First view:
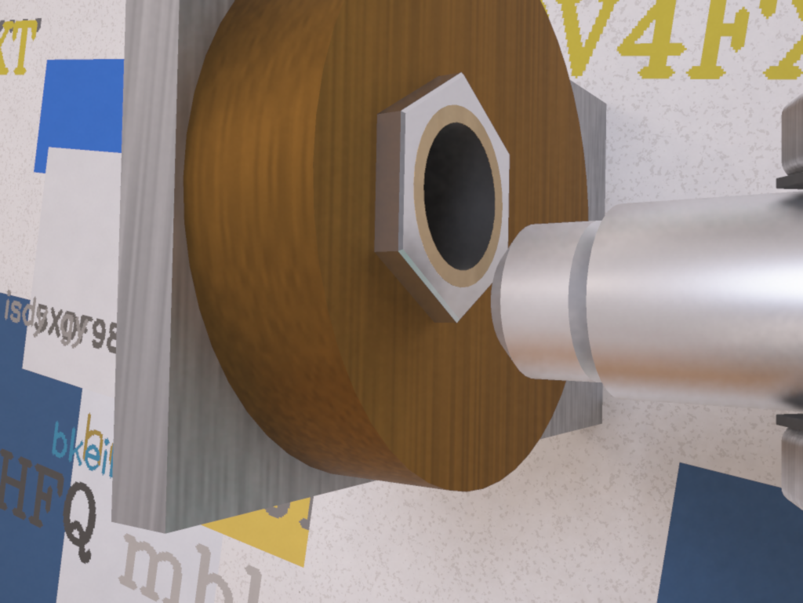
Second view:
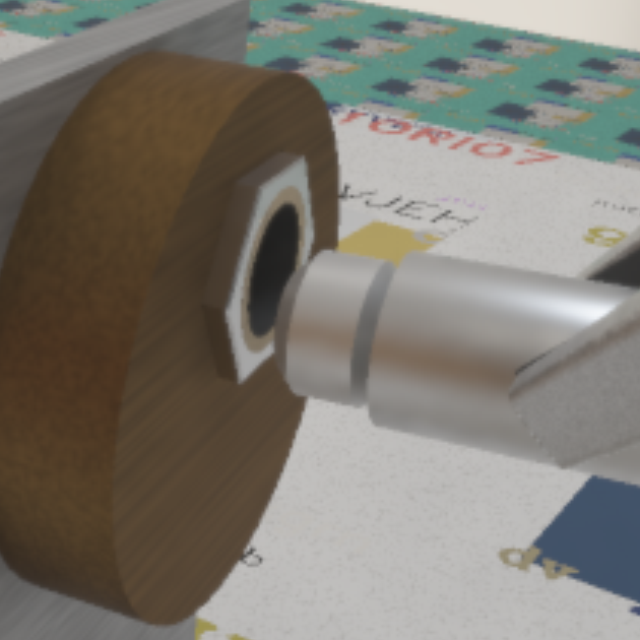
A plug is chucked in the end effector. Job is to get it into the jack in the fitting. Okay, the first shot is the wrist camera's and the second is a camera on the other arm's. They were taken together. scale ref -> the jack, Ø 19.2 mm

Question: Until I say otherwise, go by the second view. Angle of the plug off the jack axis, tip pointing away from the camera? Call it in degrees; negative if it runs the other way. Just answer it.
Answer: 1
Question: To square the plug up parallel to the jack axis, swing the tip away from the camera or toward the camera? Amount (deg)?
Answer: 1 degree toward
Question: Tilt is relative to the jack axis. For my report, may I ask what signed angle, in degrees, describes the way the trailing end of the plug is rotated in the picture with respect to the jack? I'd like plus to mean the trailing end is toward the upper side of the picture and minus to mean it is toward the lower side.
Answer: +2°
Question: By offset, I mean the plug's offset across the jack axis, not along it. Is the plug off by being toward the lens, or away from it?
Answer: Toward the lens, 12.3 mm.
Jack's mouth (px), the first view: [461, 196]
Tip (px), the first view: [516, 301]
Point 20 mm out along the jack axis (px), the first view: [611, 185]
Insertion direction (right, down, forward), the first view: [-0.84, 0.00, 0.55]
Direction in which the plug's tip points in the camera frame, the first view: [-0.82, 0.00, 0.58]
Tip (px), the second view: [292, 318]
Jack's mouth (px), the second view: [274, 270]
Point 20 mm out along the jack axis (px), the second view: [412, 301]
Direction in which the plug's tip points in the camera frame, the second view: [-0.89, -0.23, 0.39]
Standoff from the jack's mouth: 8.0 mm
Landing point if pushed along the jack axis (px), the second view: [236, 305]
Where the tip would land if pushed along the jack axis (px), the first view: [461, 301]
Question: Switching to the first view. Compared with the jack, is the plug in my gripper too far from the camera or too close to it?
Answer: It's too close to the camera.
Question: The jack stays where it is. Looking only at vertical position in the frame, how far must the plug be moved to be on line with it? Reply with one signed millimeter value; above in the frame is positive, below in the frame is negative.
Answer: +13.5 mm
